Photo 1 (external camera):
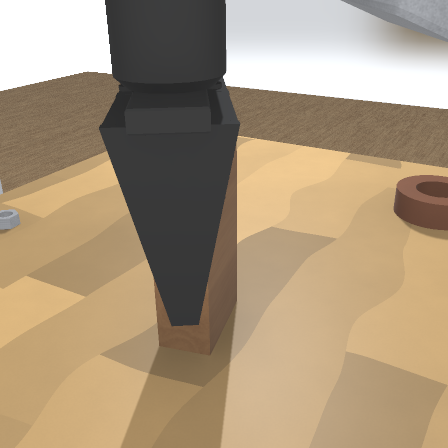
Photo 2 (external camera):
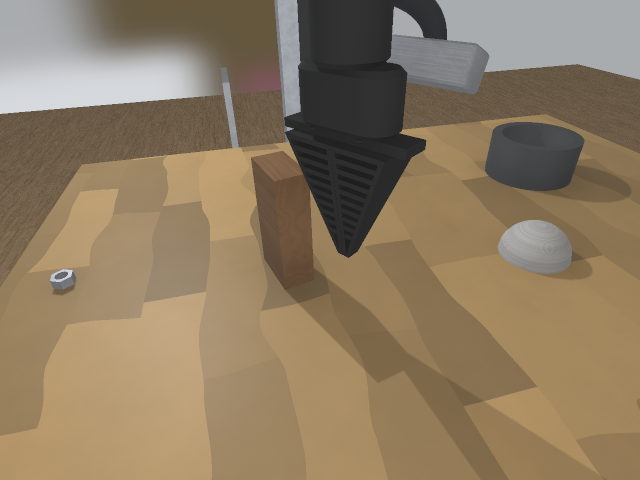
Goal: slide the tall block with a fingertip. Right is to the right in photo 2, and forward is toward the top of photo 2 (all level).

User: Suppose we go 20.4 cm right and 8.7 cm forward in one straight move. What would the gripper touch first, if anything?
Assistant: Nothing
